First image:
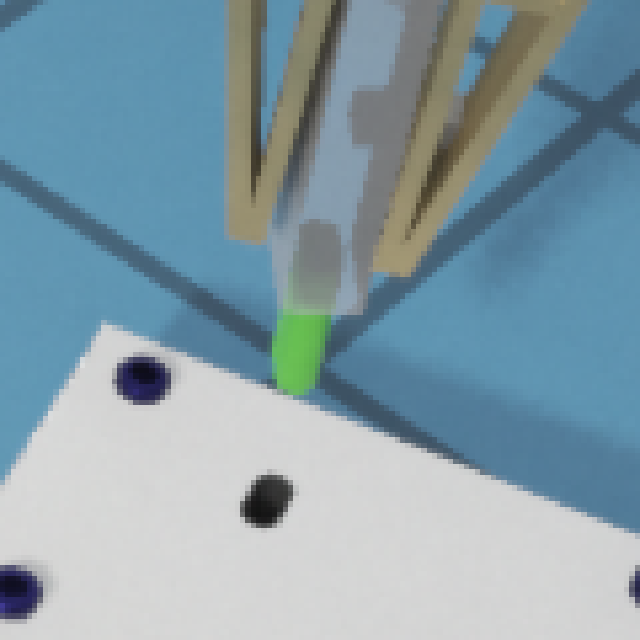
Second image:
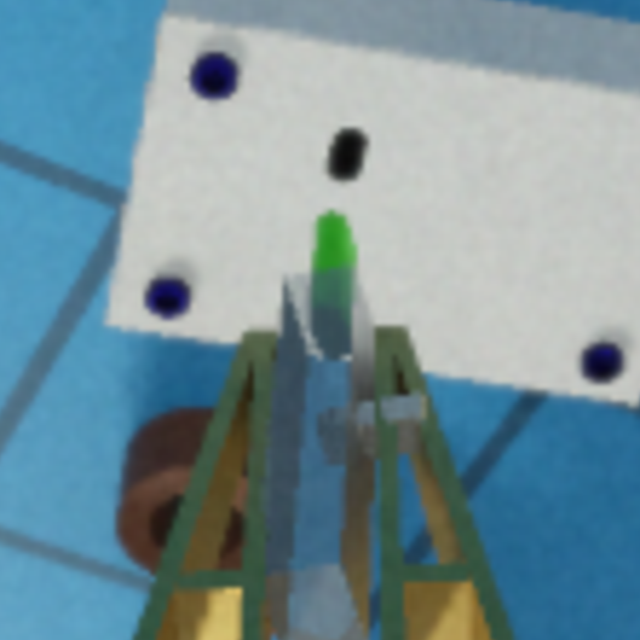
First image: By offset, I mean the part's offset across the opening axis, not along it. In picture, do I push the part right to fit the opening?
Yes
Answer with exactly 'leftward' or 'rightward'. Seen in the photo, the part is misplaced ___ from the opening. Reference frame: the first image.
leftward
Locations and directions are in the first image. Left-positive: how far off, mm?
1.0 mm
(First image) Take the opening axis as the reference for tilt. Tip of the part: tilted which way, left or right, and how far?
2° to the right
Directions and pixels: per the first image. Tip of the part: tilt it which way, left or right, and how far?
2° to the left
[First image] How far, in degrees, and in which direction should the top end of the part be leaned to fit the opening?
2° to the right
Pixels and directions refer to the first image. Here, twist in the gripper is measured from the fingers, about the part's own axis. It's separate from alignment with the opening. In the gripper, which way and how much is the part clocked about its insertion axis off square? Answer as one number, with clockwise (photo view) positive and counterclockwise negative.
-13°
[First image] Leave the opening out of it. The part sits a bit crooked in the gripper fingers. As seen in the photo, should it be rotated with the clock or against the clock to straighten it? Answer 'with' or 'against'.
with
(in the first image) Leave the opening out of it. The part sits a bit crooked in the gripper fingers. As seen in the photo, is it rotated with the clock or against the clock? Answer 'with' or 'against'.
against
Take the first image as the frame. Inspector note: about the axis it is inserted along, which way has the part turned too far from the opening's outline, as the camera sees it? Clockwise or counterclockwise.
counterclockwise
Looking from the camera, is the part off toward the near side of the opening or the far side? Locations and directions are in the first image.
Far side
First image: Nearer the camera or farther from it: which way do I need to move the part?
Nearer the camera.
